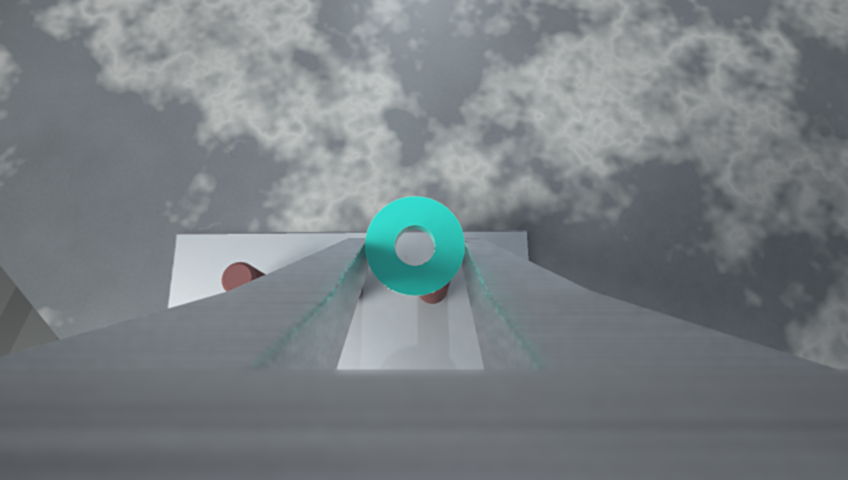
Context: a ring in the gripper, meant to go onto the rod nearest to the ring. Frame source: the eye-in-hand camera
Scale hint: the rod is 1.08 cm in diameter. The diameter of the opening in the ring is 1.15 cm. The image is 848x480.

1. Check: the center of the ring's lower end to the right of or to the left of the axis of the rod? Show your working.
Bottom at [415, 248], rod at [433, 276]
Gap along the axis ≈ 9.0 mm
Pushed straight on, it lands at [415, 255]
Its miss has a component of 18.3 px left
Scale that way ≈ 3.19 px/mm
Offset = 18.3 / 3.19 = 5.7 mm
So: left
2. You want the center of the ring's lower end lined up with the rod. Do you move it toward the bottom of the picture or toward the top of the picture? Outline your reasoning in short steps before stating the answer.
Bottom at [415, 248], rod at [433, 276]
Gap along the axis ≈ 9.0 mm
Pushed straight on, it lands at [415, 255]
Its miss has a component of 20.9 px toward the top of the picture
Scale that way ≈ 3.13 px/mm
Offset = 20.9 / 3.13 = 6.7 mm
So: down
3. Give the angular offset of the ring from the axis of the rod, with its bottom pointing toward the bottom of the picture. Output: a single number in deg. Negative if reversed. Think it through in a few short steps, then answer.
Bottom at [415, 248]
10 mm back along its center line: [414, 243]
If it were straight, that would be at [414, 239]
The difference has a component of 4.0 px toward the bottom of the picture
At about 3.49 px/mm, that's 4.0 / 3.49 = 1.1 mm
Its back end leans asin(1.1 / 10) = 6° that way, so its bottom points toward the top of the picture
So: -6
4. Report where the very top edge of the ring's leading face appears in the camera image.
[415, 202]
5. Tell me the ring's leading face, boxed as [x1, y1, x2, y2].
[367, 202, 462, 295]
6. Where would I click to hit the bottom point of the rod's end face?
[433, 289]
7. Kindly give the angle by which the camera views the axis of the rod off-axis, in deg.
11
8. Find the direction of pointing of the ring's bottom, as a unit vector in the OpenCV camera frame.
[-0.02, 0.14, 0.99]
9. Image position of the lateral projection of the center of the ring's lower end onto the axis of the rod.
[434, 270]
